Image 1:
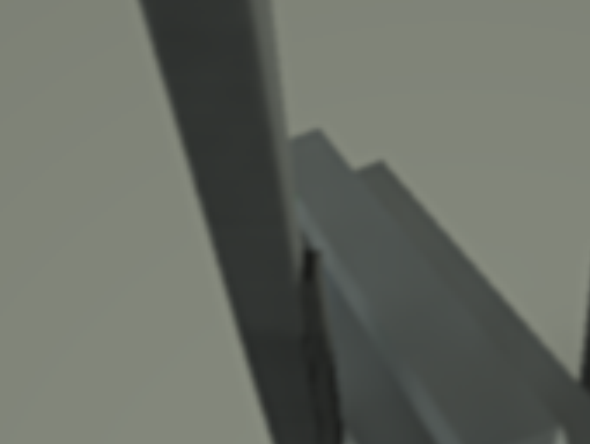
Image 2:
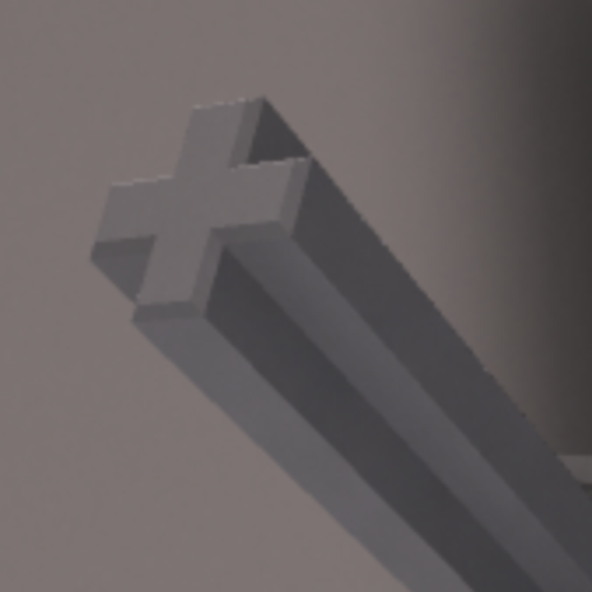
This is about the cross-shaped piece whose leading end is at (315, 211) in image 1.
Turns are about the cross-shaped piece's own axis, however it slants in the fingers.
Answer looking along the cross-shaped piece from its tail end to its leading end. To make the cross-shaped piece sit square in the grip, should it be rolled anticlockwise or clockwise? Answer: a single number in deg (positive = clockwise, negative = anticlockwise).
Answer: 15
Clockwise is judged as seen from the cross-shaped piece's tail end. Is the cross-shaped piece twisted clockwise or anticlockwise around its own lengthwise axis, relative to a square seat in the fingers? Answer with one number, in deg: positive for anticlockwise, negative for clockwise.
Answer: 15
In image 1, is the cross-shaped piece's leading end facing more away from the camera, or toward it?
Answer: Away
